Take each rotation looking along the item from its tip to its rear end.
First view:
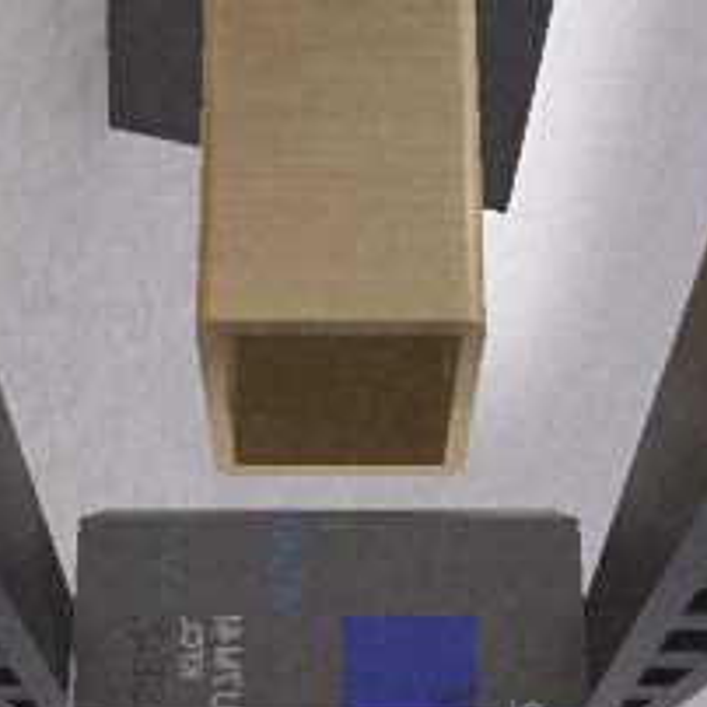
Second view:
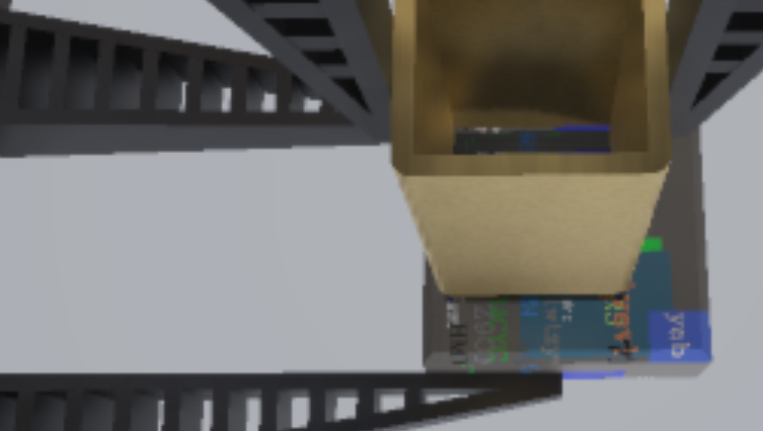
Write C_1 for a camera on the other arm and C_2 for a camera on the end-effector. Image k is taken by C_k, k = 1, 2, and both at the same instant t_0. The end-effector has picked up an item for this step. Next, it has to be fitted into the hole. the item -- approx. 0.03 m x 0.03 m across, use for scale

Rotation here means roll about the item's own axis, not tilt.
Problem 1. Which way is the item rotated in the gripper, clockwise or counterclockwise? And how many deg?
0.0 deg
